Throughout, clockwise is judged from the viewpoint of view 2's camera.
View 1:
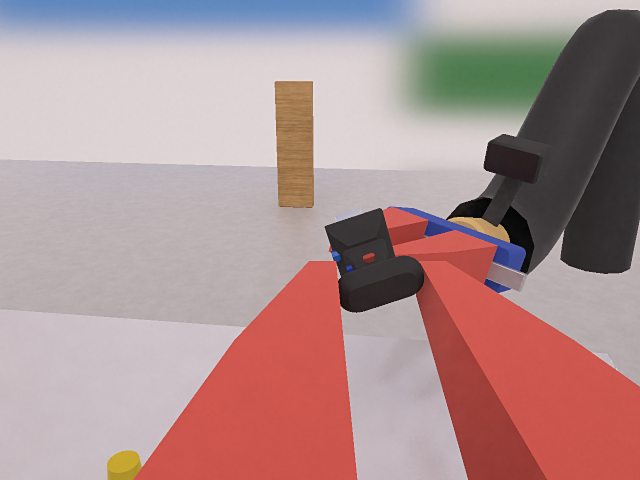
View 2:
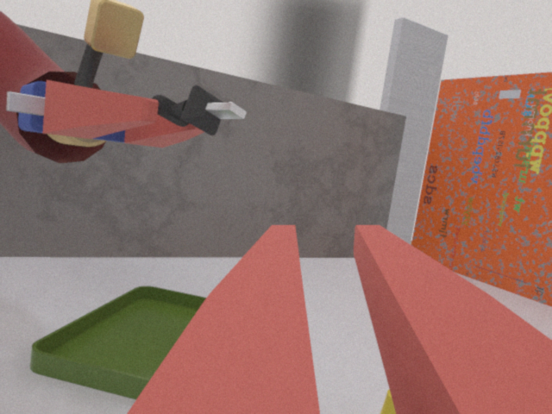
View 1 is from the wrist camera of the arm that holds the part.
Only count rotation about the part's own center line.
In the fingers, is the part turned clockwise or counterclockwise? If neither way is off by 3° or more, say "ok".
clockwise
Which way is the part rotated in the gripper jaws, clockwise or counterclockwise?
clockwise
